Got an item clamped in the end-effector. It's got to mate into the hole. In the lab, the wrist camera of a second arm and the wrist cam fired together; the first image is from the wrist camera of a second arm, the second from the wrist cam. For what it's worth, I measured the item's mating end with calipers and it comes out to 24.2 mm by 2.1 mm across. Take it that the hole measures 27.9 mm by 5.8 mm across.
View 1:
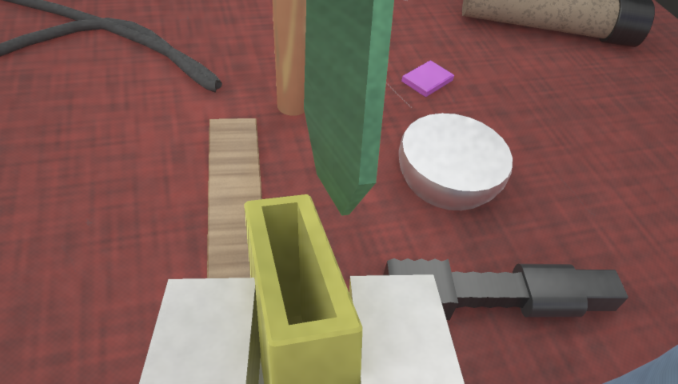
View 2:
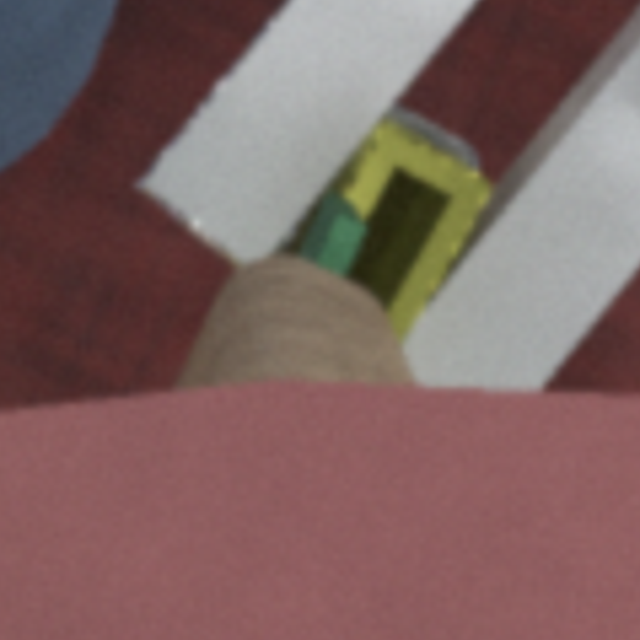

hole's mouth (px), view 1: (293, 253)
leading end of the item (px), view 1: (332, 193)
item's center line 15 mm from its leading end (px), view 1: (337, 89)
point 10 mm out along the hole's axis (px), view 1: (291, 190)
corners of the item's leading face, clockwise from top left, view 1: (316, 174), (323, 174), (349, 214), (341, 215)
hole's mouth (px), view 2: (346, 319)
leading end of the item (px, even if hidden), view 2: (277, 319)
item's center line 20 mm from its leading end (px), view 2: (278, 344)
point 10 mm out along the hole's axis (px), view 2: (353, 335)
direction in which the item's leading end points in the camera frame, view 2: [0.01, -0.10, 0.99]
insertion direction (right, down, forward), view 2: [-0.03, -0.14, 0.99]
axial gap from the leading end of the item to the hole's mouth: 7.7 mm
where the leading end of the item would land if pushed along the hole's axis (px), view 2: (274, 307)
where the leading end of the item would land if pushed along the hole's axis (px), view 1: (332, 239)

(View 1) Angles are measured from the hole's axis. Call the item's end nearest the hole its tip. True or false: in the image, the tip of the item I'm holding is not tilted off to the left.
False

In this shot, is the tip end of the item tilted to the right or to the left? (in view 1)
It's tilted to the left.

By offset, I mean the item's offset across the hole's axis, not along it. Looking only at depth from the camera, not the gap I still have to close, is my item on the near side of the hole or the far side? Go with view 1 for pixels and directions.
It's on the far side.

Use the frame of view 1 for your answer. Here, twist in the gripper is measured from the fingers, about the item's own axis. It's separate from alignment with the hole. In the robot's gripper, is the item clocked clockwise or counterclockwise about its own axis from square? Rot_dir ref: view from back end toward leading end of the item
clockwise

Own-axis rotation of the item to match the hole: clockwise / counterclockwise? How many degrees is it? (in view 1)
4 deg clockwise

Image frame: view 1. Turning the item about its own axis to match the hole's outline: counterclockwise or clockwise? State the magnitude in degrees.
4 deg clockwise

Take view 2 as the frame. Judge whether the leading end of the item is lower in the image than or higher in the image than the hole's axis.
higher

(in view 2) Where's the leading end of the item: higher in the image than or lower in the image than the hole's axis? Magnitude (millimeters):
1.1 mm higher
